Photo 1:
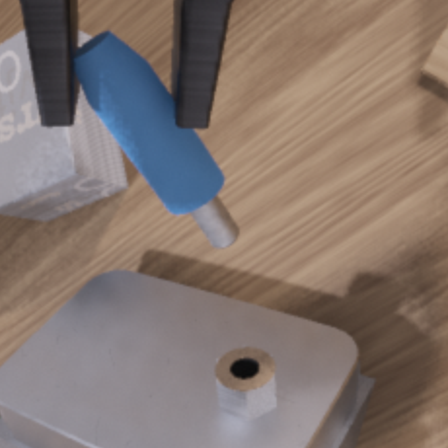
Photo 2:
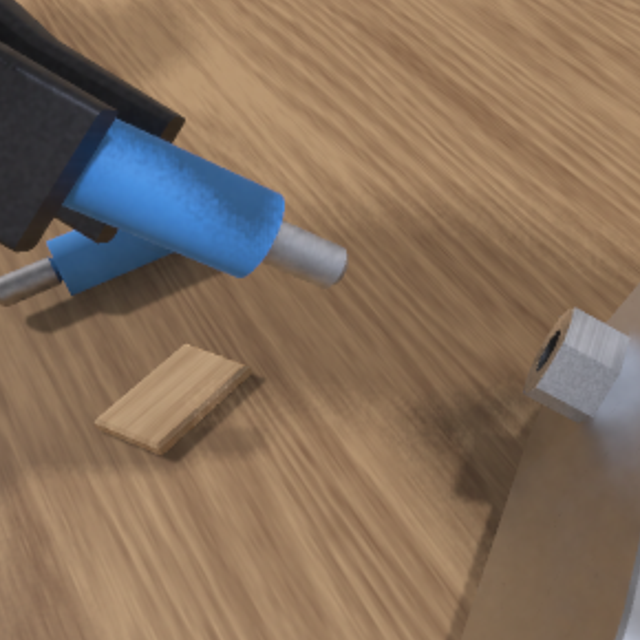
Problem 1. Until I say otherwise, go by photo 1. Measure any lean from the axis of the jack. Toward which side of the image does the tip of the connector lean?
Right

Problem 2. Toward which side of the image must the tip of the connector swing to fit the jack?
Left

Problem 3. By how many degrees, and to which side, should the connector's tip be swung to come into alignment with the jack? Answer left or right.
22 degrees, left

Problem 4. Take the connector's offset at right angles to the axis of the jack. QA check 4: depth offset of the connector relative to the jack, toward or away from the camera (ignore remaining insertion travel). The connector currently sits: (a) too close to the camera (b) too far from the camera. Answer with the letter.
b
